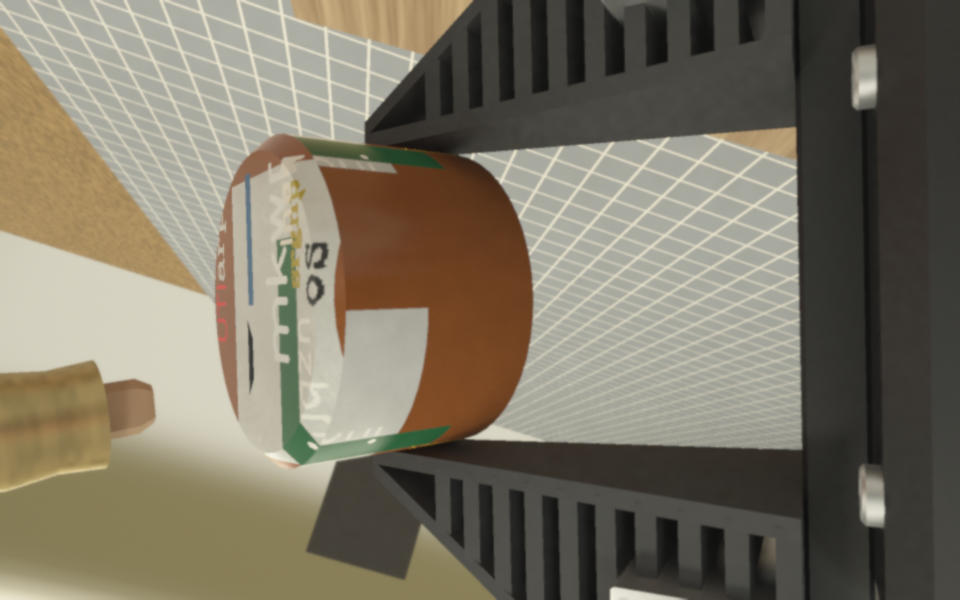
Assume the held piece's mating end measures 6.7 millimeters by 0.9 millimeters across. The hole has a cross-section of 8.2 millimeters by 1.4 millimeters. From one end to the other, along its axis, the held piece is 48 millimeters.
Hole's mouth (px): (251, 358)
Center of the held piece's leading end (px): (153, 403)
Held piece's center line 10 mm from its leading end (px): (58, 421)
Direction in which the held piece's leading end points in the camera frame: [0.74, -0.10, 0.67]

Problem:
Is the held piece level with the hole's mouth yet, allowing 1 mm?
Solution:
No
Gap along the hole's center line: 10.2 mm
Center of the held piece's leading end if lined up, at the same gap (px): (161, 364)
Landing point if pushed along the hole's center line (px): (240, 394)
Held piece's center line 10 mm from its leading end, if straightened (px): (56, 413)

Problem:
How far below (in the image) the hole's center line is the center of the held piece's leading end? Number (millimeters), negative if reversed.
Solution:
4.5

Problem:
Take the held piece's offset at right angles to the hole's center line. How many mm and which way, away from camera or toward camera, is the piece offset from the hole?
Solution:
5.3 mm away from the camera.

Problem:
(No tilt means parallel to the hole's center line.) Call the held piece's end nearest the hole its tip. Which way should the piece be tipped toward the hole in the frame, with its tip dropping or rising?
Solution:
dropping

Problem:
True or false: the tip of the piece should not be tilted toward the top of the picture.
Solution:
True

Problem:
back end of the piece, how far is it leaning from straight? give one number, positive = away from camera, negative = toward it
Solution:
-5°

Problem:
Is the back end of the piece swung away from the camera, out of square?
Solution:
No
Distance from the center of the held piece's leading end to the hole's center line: 6.9 mm
